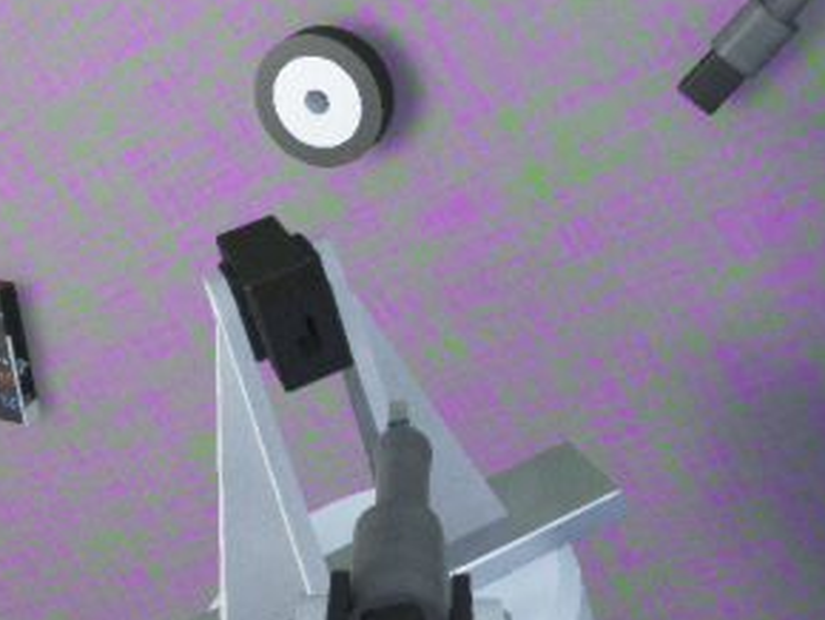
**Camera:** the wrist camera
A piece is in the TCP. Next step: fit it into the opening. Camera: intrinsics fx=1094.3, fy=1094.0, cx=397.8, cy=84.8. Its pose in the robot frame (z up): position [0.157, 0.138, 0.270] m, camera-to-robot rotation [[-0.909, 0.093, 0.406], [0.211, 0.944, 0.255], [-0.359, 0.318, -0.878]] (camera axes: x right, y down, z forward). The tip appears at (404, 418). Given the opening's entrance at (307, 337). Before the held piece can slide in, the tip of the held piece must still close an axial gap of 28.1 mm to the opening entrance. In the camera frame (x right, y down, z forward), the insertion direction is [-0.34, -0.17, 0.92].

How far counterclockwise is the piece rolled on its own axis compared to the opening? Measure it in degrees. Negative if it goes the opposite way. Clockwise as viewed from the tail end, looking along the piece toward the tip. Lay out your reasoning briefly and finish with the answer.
Across its tip, its midline runs from (394, 420) to (413, 416)
Matched to the opening, that would run from (394, 421) to (413, 416)
So it's rolled about 1° clockwise
=> -1

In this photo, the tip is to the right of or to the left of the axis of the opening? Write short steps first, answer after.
Tip at (404, 418), opening at (307, 337)
Gap along the axis ≈ 28.1 mm
Pushed straight in, it lands at (346, 342)
Its miss has a component of 38.7 px right
Scale that way ≈ 5.84 px/mm
Offset = 38.7 / 5.84 = 6.6 mm
=> right

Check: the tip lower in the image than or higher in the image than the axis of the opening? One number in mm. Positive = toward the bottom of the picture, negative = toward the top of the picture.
+1.9

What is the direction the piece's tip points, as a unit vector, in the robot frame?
[0.35, -0.02, -0.94]

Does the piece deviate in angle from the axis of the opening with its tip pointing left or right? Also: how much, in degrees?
right, 21°

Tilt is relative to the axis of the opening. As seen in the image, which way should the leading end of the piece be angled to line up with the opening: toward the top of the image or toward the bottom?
bottom

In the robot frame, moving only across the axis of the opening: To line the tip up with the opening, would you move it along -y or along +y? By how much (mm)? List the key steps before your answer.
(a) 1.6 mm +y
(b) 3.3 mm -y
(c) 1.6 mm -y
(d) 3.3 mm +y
Move right ≈ -6.6 mm, along [-0.73, 0.22, -0.65]
Move toward the bottom of the picture ≈ -1.9 mm, along [0.17, 0.97, 0.15]
y: -6.6 × 0.22 + -1.9 × 0.97 = -3.3 mm
=> b

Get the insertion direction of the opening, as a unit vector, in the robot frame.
[0.67, 0.00, -0.74]

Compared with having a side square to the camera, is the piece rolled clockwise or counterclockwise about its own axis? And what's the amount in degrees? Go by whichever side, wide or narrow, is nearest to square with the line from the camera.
counterclockwise, 14°

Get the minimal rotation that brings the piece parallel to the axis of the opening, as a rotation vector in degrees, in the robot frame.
[1, -21, 1]

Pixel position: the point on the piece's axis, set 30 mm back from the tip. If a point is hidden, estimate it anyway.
(401, 565)

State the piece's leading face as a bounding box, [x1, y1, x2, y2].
[388, 396, 419, 440]

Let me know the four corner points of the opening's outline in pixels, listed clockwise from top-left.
(292, 322), (311, 314), (323, 351), (304, 359)

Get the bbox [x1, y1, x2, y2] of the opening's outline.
[292, 314, 323, 359]

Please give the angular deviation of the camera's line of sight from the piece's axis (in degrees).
33°

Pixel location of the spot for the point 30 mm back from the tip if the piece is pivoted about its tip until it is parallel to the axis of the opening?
(491, 534)
